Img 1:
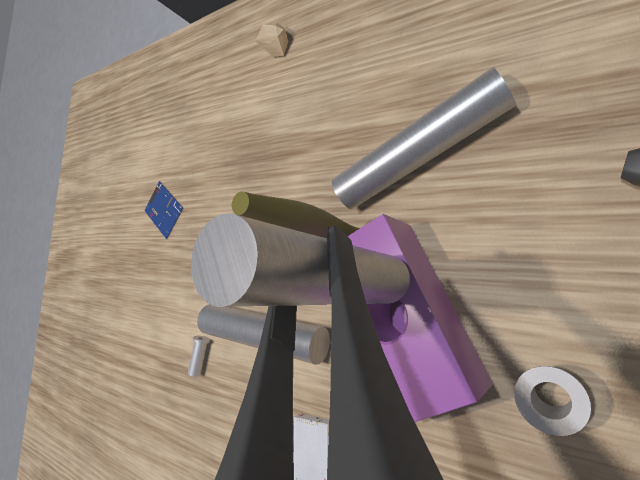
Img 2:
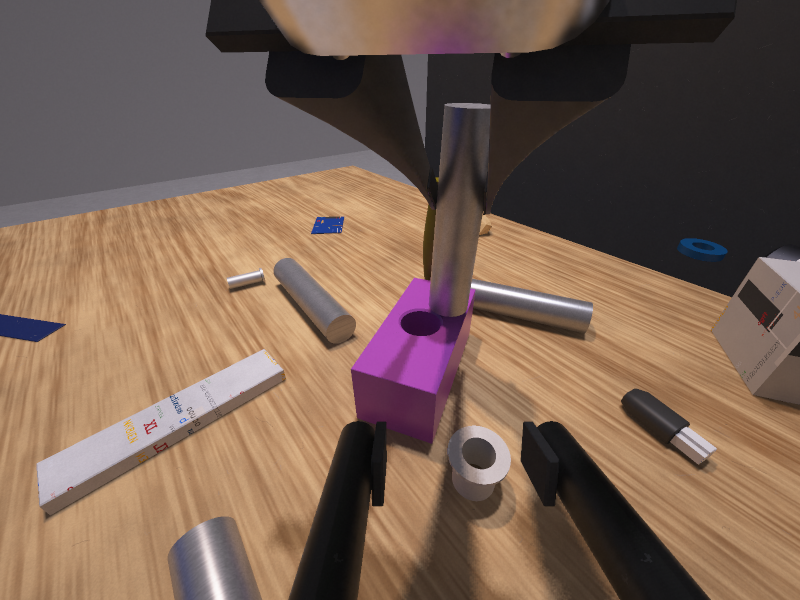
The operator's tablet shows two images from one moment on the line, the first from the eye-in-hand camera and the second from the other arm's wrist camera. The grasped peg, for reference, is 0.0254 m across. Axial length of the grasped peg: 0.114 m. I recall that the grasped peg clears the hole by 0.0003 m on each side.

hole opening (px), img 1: [382, 317]
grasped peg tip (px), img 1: [386, 279]
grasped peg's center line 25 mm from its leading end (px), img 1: [365, 276]
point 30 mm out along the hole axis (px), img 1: [356, 320]
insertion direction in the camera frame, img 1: [0.56, 0.12, 0.82]
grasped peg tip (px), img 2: [447, 304]
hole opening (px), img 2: [420, 321]
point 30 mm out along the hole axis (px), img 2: [422, 281]
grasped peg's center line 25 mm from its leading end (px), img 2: [451, 272]
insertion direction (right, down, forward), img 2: [0.00, 0.83, 0.56]
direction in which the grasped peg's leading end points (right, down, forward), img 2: [-0.02, 0.82, 0.57]
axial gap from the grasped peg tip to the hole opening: 6 mm
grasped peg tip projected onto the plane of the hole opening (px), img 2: [447, 311]
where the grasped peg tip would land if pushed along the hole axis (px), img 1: [390, 279]

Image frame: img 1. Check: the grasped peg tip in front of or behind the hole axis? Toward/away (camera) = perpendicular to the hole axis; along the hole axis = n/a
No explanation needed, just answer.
in front

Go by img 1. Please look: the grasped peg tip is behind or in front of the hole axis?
in front

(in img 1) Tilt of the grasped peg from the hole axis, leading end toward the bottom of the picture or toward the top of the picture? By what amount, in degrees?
1 degree down

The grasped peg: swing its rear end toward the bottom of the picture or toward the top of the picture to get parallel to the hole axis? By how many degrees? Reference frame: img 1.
1 degree down

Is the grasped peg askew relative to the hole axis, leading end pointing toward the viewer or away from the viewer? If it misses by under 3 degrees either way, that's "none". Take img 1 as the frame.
none

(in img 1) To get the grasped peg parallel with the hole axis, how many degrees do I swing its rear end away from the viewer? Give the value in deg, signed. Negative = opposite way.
1
